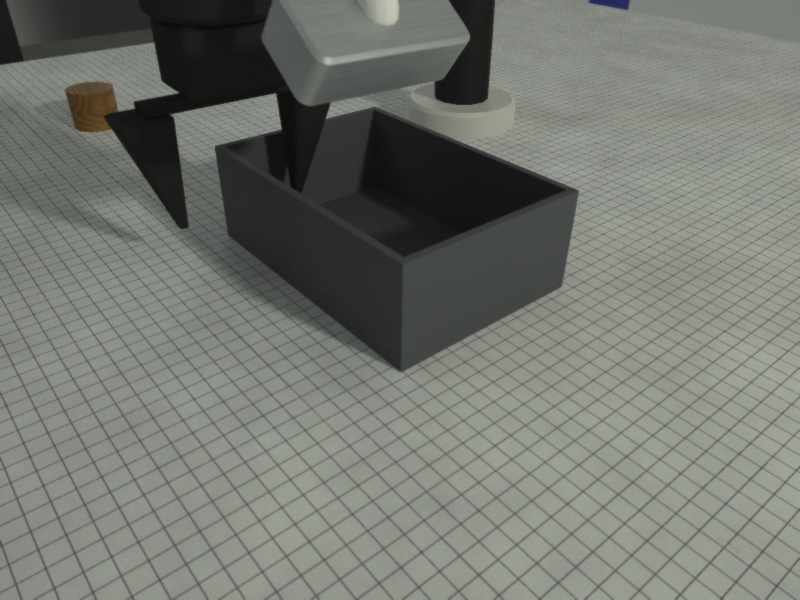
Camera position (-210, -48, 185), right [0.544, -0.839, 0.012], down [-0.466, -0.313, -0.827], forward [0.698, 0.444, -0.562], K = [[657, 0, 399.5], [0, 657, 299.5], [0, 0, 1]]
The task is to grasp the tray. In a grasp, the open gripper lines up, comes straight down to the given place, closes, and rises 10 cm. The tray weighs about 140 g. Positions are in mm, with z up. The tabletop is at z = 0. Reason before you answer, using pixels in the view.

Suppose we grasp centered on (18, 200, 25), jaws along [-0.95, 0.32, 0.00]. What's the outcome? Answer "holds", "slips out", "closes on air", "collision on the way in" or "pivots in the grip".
Open fingertips: (187, 223) and (292, 192)
Their height above the table: 25 mm
Way in: clear.
The fingers overlap it by 30 mm from their tips.
Width at the pads: 3 mm
Once gripped, the pads press on it head-on.
Weight: about 140 g
Center of mass: (385, 227), 80 mm horizontally from the middle of where it's gripped
The pads can hold that.
Answer: holds
